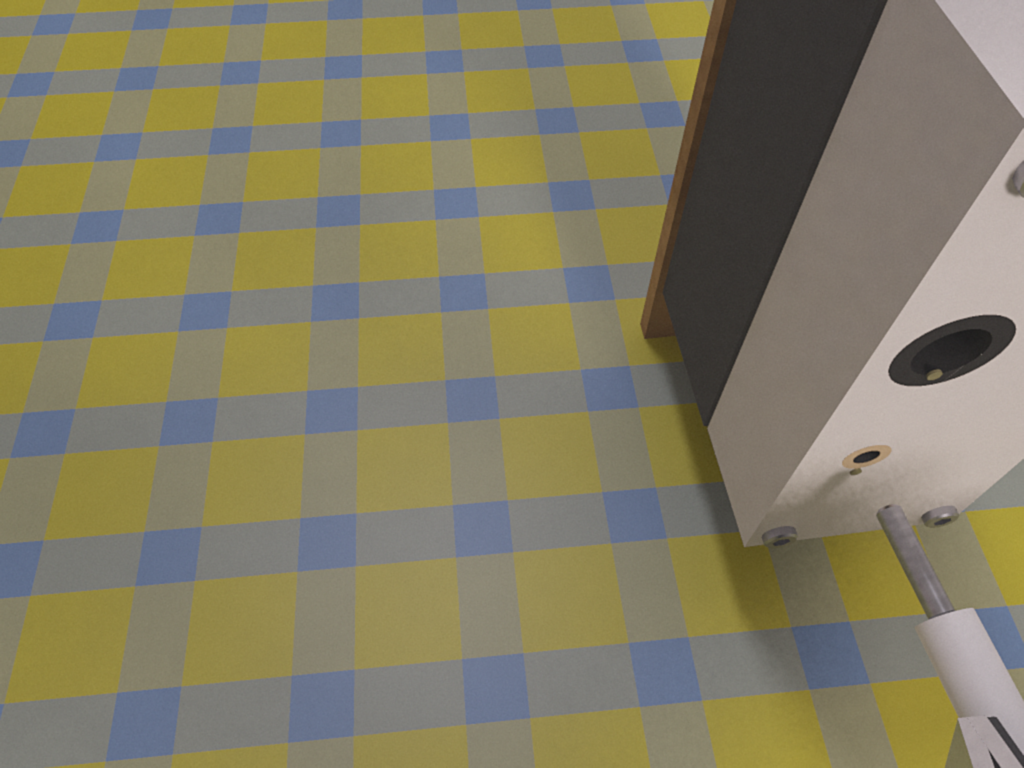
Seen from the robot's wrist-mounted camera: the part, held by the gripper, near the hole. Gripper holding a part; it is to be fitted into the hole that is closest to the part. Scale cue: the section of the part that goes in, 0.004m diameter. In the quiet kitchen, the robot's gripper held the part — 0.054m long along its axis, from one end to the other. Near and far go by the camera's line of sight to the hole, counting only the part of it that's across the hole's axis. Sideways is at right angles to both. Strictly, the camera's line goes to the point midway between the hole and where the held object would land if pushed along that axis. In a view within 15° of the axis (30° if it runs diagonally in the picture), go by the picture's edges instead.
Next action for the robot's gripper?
Tilt the part's tail end 4 degrees to the left and 4 degrees toward the viewer, pivoting on its tip. Move the part 1 mm away from the viewer. Then guide it straight in.
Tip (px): (886, 507)
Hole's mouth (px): (866, 456)
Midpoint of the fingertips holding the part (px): (1018, 755)
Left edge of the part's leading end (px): (878, 511)
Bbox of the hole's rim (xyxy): [852, 450, 880, 463]
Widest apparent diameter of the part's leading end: 19 px
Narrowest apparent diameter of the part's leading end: 4 px
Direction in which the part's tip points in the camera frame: [-0.23, -0.83, 0.50]
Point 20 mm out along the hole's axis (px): (915, 571)
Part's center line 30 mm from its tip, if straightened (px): (971, 705)
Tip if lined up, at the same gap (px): (888, 508)
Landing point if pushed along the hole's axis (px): (864, 456)
